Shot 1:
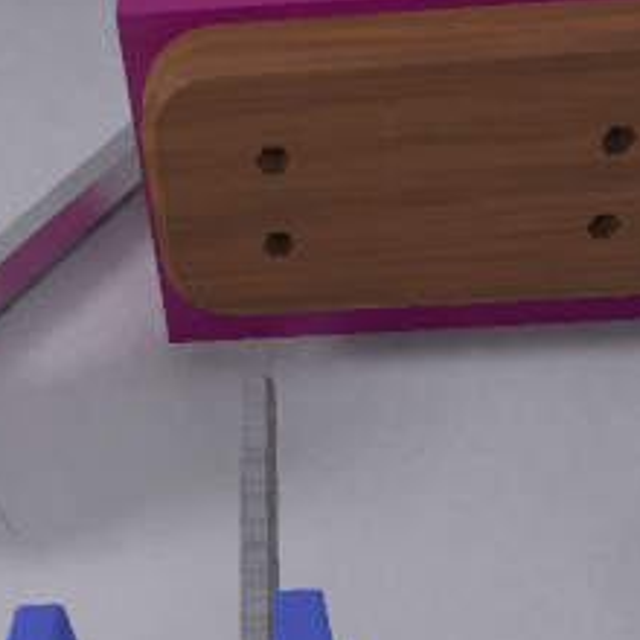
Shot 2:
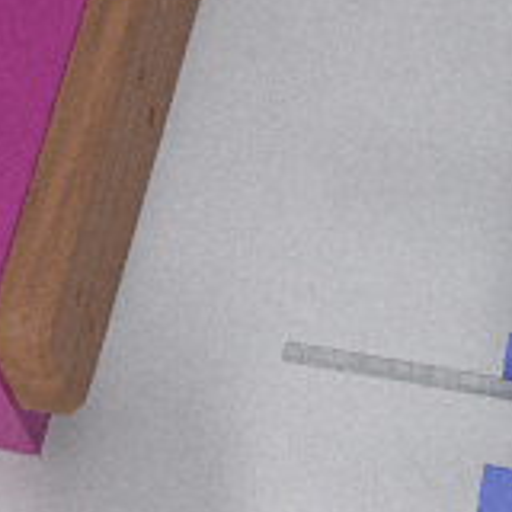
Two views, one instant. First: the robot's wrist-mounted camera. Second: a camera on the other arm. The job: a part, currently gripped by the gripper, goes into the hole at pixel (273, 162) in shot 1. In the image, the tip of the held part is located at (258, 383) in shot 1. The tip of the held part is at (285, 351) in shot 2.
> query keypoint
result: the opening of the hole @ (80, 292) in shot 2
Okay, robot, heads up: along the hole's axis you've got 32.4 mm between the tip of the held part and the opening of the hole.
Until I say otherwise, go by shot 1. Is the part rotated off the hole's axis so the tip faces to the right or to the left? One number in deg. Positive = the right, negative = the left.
-1

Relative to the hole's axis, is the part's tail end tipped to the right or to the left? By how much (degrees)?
1 deg right
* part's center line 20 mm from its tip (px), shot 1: (259, 534)
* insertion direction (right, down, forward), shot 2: [-0.98, -0.18, 0.08]

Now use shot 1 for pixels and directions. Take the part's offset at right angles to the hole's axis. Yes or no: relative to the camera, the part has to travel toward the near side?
Yes

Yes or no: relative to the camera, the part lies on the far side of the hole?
Yes

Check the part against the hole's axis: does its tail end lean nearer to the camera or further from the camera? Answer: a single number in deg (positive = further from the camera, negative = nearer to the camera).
0

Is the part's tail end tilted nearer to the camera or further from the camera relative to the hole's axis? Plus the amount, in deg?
0 deg
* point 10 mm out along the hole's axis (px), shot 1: (273, 215)
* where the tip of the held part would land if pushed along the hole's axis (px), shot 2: (81, 313)
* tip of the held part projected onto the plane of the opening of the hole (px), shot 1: (259, 193)
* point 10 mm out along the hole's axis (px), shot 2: (143, 303)

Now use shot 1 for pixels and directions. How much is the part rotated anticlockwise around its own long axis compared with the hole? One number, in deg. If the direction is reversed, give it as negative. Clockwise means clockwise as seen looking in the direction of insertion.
2

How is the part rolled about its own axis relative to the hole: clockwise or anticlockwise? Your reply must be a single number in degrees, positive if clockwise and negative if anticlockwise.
-2
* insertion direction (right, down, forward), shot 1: [0.00, -0.80, 0.60]
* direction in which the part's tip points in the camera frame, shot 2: [-0.98, -0.17, 0.08]
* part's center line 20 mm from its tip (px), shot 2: (413, 373)

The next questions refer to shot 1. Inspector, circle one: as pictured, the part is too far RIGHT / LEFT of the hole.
Left
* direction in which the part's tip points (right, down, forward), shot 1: [-0.01, -0.80, 0.60]
